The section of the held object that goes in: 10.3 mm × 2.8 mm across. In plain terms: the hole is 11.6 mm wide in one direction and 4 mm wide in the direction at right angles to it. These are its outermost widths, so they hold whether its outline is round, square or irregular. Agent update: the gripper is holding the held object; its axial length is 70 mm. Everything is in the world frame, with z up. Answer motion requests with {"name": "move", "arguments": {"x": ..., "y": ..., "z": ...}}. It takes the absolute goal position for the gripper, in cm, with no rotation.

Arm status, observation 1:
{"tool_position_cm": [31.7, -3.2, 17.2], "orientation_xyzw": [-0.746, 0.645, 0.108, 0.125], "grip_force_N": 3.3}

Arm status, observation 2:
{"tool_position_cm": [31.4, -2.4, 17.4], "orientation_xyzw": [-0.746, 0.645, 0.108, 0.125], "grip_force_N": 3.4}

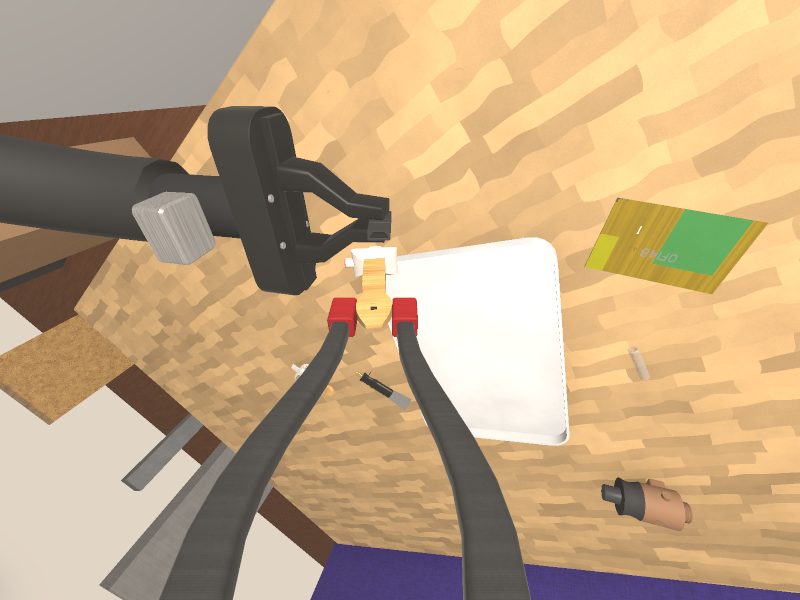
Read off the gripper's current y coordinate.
-2.4
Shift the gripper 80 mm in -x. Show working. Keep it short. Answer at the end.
Now at [31.4, -2.4, 17.4]
Move by [-8.0, 0.0, 0.0]
x: 31.4 - 8.0 = 23.4
y: -2.4 + 0.0 = -2.4
z: 17.4 + 0.0 = 17.4
=> {"name": "move", "arguments": {"x": 23.4, "y": -2.4, "z": 17.4}}
